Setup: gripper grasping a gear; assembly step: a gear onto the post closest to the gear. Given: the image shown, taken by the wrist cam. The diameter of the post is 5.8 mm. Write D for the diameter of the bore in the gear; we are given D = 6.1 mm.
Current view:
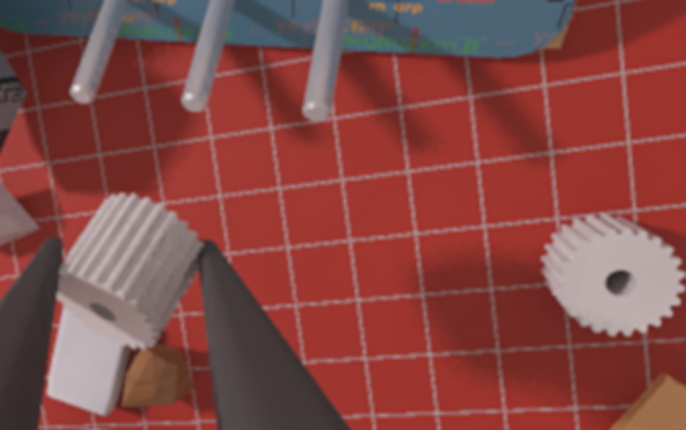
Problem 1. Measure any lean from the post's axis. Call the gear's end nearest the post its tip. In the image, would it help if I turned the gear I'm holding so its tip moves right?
No

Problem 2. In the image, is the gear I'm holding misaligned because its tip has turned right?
Yes

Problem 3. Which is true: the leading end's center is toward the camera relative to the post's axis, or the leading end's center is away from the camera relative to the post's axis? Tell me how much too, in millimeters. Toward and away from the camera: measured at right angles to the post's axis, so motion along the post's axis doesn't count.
Away, 6.5 mm

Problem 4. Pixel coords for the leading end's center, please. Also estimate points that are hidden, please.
(152, 233)

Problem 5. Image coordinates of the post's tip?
(193, 105)

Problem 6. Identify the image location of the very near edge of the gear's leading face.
(159, 206)

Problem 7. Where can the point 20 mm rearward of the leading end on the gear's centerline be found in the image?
(105, 307)

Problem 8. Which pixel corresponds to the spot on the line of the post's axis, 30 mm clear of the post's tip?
(163, 215)

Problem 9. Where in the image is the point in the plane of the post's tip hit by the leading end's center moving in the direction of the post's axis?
(184, 122)
